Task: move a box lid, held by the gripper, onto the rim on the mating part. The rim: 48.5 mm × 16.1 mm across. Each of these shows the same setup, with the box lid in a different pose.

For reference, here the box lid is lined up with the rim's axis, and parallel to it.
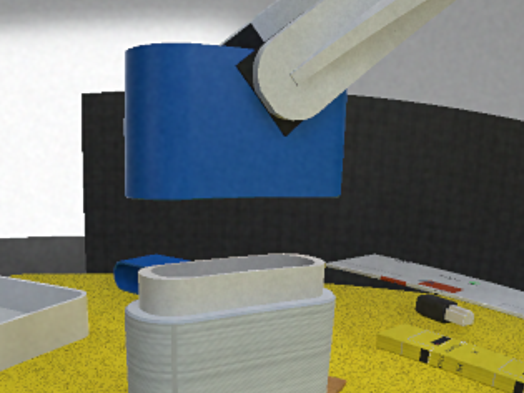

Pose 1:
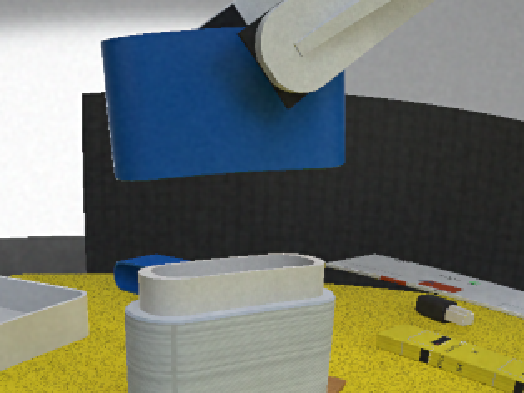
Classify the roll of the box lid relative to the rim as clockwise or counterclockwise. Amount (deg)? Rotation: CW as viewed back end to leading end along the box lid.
25 degrees clockwise
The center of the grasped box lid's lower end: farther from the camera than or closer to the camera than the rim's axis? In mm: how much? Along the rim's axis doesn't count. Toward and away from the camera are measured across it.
3 mm farther
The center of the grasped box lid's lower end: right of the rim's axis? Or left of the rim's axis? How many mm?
2 mm left
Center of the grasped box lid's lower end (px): [230, 165]

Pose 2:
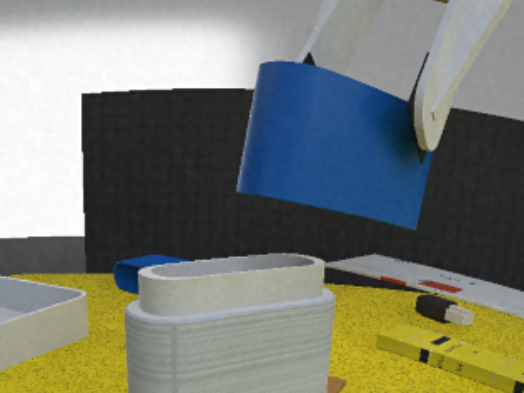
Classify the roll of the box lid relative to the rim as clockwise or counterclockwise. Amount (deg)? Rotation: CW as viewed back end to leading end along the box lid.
2 degrees clockwise
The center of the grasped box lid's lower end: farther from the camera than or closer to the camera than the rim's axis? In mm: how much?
16 mm farther
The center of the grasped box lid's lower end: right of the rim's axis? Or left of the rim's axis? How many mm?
23 mm right
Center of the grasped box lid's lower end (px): [332, 210]

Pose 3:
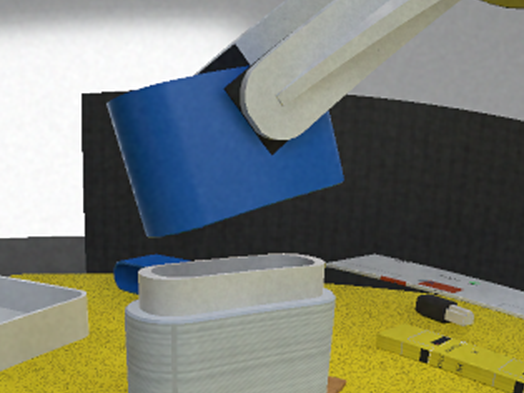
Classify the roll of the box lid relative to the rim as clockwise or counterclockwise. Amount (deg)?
1 degree counterclockwise
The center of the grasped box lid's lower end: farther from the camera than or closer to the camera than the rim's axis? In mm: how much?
6 mm farther
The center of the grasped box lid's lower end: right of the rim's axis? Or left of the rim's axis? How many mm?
3 mm right
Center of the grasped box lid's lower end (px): [250, 204]
